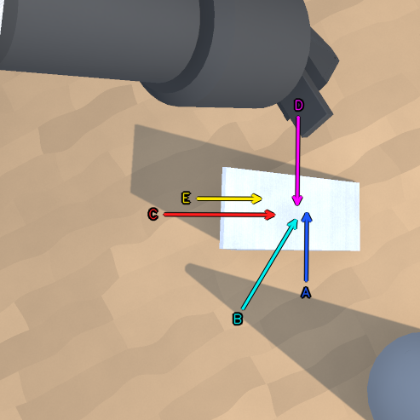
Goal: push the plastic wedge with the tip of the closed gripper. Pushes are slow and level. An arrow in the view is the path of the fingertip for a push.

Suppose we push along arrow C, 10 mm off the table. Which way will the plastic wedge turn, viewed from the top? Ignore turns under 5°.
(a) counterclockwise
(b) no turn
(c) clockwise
b
